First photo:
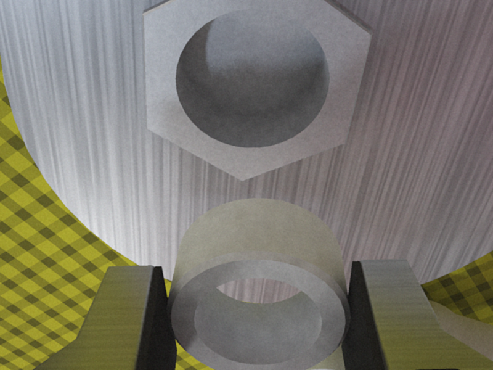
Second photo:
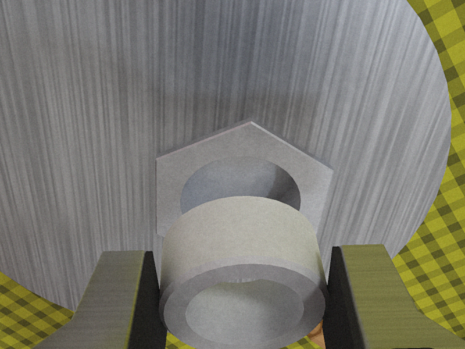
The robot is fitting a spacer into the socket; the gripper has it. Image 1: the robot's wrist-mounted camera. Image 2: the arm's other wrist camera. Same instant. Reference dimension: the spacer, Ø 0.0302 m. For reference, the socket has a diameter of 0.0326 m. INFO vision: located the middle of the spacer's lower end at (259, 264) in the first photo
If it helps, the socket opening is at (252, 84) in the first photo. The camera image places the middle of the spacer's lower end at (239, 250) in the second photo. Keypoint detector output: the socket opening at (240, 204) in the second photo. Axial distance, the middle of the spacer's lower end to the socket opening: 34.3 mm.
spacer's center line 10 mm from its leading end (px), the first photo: (258, 304)
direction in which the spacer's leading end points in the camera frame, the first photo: [0.04, -0.57, 0.82]
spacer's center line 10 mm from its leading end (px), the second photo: (243, 293)
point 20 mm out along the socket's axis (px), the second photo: (241, 260)
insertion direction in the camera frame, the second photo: [-0.01, -0.62, 0.78]
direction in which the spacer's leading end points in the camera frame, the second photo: [-0.05, -0.67, 0.74]
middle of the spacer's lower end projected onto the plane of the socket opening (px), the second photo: (237, 148)
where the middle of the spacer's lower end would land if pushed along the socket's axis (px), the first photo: (255, 156)

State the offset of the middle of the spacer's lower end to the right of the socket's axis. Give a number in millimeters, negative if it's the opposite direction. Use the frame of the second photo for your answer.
-0.4

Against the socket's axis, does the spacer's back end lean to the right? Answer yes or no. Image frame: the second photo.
yes

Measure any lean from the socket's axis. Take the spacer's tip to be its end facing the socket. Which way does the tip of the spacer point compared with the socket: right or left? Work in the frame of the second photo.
Left

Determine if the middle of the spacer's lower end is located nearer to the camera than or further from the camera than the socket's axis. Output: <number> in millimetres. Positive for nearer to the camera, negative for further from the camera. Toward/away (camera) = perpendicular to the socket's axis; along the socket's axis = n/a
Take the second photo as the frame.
18.6

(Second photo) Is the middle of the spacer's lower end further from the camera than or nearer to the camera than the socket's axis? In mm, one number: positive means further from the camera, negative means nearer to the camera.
-18.6

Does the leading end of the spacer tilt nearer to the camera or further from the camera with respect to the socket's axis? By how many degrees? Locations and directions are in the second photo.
nearer, 4°
